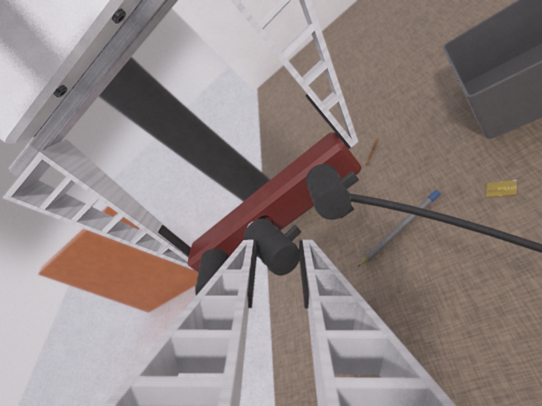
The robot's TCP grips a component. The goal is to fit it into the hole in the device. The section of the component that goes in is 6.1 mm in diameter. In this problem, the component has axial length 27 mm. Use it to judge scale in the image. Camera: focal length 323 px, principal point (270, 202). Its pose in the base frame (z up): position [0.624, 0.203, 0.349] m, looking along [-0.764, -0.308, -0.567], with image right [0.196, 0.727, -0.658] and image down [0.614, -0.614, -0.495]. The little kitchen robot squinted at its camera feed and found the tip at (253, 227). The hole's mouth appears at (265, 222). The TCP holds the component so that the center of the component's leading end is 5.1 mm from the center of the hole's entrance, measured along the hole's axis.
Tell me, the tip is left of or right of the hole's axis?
left

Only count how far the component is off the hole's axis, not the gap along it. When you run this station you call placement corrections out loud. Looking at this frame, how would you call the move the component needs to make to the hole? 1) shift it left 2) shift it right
2

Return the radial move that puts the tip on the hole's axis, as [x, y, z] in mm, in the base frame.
[0.9, 3.3, -4.2]

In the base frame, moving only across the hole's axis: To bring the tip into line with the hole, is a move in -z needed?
yes

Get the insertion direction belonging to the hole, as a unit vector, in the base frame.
[-0.98, 0.00, -0.20]

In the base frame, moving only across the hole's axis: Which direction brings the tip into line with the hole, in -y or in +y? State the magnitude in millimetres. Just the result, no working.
+y, 3 mm

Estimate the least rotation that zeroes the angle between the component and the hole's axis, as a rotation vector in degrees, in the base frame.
[4, -15, -21]

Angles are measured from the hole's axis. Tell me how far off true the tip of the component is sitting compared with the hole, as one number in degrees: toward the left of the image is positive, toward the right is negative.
26°

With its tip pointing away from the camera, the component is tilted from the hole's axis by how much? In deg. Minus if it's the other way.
3

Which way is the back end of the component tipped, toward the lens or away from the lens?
Toward the lens
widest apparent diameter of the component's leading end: 14 px
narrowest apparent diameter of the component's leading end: 11 px
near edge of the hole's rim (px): (265, 215)
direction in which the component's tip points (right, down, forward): [-0.48, -0.39, 0.79]
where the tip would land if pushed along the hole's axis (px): (253, 220)
